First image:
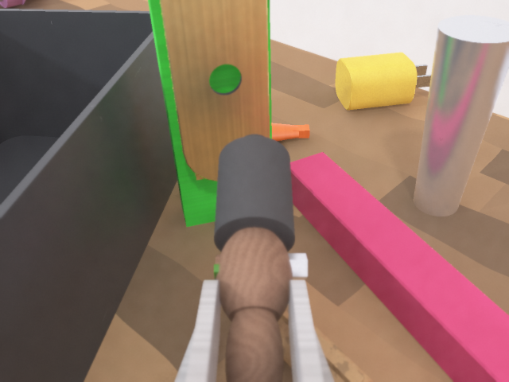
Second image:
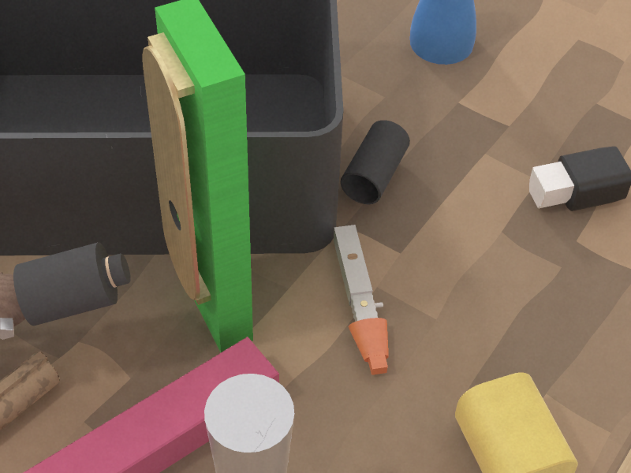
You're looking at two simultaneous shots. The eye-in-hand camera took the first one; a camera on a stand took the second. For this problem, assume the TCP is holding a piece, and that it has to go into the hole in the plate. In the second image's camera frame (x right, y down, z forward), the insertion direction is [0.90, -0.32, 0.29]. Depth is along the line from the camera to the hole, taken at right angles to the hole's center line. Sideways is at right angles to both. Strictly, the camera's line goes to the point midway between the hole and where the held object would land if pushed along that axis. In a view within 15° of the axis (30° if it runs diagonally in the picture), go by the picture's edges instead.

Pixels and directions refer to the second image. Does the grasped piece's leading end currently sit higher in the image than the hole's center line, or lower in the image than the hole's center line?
lower
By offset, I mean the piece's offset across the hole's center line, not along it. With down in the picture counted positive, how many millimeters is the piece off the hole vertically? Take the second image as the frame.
11.1 mm
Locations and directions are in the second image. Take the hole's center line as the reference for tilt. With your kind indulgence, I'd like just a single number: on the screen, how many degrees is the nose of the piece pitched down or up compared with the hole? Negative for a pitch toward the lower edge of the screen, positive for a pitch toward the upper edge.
-4°
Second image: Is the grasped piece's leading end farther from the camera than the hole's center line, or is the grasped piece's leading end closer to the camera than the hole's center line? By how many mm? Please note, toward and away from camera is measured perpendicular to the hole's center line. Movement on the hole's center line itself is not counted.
farther, 8.2 mm
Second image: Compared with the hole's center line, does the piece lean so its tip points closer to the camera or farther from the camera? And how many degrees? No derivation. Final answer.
closer, 20 degrees
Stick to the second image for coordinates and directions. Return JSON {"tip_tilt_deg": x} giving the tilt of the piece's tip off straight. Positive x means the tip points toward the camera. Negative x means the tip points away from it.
{"tip_tilt_deg": 20}
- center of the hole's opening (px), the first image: [225, 79]
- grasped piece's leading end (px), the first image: [254, 145]
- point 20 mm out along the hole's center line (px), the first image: [240, 109]
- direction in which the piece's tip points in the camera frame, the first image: [0.00, -0.78, 0.63]
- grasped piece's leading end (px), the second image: [125, 268]
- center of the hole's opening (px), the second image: [174, 215]
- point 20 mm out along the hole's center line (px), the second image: [116, 235]
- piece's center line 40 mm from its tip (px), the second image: [9, 299]
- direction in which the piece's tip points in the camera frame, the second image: [0.96, -0.26, -0.05]
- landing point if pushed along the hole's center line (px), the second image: [181, 248]
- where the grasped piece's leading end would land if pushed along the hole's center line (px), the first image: [239, 115]
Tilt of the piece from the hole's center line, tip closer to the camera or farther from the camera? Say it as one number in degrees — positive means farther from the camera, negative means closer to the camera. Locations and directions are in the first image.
-7
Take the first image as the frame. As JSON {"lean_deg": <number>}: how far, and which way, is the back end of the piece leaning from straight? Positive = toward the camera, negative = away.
{"lean_deg": -7}
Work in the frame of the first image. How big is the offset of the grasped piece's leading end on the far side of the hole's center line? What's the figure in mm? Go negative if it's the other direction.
13.7
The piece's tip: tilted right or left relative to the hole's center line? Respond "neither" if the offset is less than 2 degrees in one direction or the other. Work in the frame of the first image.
right
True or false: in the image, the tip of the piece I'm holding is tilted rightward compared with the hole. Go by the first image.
True
